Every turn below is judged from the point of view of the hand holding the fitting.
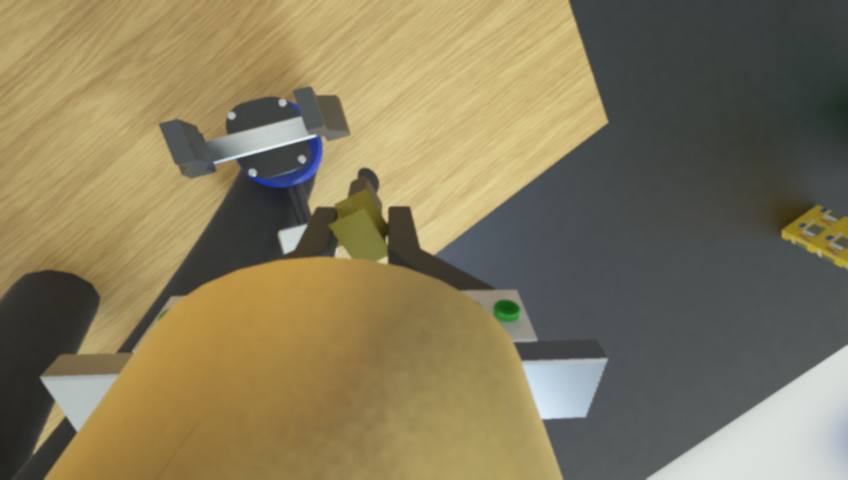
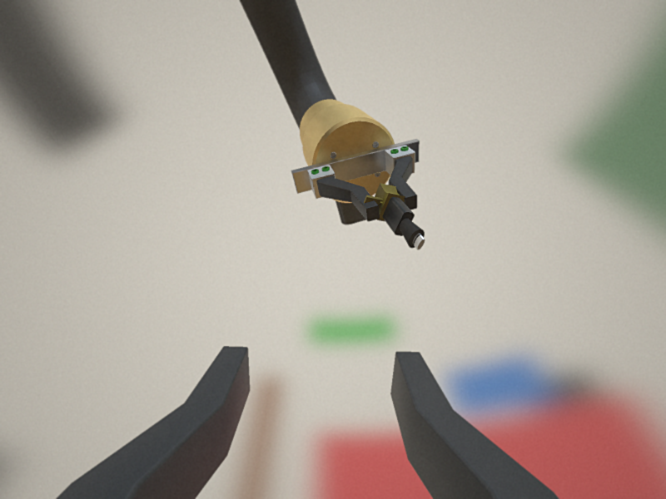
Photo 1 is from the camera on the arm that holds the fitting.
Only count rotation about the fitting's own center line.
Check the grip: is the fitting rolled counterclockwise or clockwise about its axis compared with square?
Counterclockwise
